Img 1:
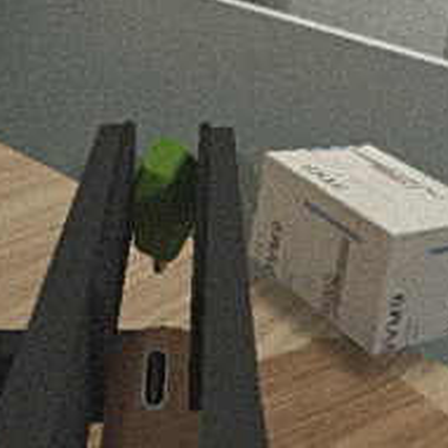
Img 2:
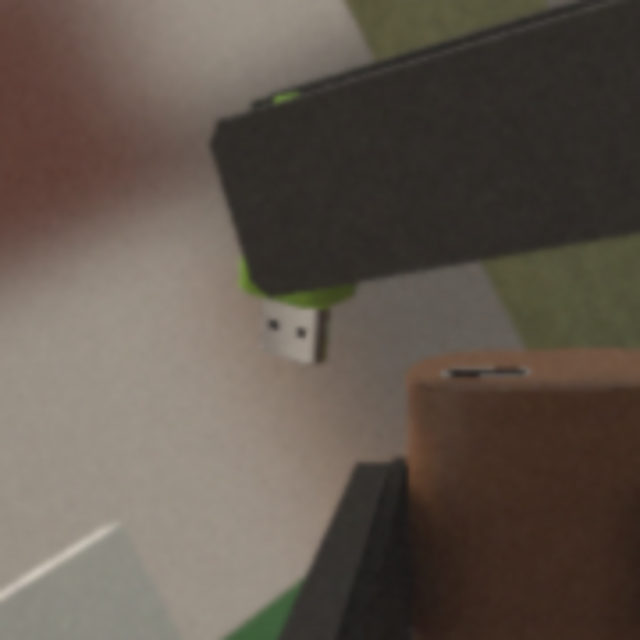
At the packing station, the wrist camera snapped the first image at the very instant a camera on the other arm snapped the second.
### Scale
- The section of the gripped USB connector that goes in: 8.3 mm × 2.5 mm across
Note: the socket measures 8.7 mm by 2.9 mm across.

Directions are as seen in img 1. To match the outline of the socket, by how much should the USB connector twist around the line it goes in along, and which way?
Anticlockwise, 24°.
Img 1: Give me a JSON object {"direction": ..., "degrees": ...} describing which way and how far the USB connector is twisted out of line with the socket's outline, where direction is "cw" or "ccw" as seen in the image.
{"direction": "cw", "degrees": 24}
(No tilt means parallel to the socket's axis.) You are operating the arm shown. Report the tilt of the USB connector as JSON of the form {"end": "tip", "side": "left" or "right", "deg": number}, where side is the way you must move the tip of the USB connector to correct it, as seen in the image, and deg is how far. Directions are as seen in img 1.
{"end": "tip", "side": "left", "deg": 5}
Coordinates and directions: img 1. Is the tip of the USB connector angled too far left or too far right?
Too far right
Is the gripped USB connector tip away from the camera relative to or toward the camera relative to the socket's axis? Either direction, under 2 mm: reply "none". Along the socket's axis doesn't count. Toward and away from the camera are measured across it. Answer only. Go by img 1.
away
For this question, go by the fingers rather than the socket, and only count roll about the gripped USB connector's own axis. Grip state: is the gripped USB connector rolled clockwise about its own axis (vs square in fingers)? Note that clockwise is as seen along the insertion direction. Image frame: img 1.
yes
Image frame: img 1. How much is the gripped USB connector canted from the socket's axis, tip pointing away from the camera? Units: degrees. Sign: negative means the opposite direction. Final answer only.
8
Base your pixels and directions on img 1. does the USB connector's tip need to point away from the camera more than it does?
no
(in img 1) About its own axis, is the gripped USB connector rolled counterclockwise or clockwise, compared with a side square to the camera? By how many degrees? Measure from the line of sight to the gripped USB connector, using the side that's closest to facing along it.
clockwise, 29 deg
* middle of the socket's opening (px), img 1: (155, 377)
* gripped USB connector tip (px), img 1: (166, 253)
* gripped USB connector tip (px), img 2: (292, 355)
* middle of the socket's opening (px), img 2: (485, 372)
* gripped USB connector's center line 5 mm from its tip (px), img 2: (296, 311)
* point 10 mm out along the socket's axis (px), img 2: (483, 280)
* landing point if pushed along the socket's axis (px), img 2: (293, 374)
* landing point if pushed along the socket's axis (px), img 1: (165, 260)
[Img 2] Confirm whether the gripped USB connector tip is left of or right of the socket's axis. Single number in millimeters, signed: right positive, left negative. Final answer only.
-20
